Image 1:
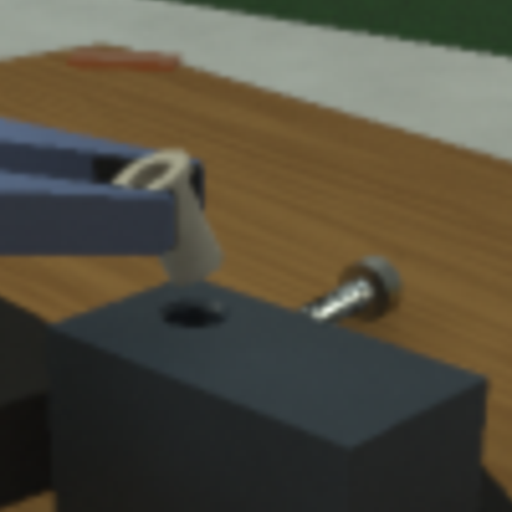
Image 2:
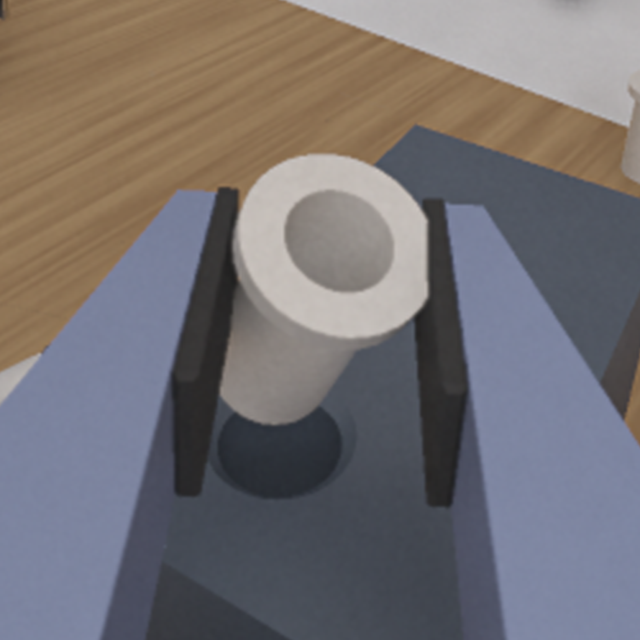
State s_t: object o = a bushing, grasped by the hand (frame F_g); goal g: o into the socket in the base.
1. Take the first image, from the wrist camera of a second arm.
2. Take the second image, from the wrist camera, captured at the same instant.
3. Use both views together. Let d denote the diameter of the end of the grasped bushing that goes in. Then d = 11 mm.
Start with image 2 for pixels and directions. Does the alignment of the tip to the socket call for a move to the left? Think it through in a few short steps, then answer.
Tip at [271, 360], socket at [280, 433]
Gap along the axis ≈ 8.6 mm
Pushed straight in, it lands at [269, 432]
Its miss has a component of 10.8 px to the left
Scale that way ≈ 11.03 px/mm
Offset = 10.8 / 11.03 = 1.0 mm
So: No
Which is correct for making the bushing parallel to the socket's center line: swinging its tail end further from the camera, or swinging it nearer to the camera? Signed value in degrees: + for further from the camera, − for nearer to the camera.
21
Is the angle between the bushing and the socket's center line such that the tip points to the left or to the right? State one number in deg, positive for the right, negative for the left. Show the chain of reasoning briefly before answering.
Tip at [271, 360]
20 mm back along its center line: [337, 244]
If it were straight, that would be at [277, 167]
The difference has a component of 60.2 px to the right
At about 13.23 px/mm, that's 60.2 / 13.23 = 4.6 mm
Its tail end leans asin(4.6 / 20) = 13° that way, so its tip points to the left
So: -13
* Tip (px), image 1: [196, 267]
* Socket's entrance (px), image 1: [194, 313]
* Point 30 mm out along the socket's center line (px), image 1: [194, 156]
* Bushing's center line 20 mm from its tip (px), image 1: [151, 177]
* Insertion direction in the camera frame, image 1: [0.00, 0.90, 0.43]
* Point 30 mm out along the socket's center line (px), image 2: [290, 153]
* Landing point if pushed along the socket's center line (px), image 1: [196, 311]
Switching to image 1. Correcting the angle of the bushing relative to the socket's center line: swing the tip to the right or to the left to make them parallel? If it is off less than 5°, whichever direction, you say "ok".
Left
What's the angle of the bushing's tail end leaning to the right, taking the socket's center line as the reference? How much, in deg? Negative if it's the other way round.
-23
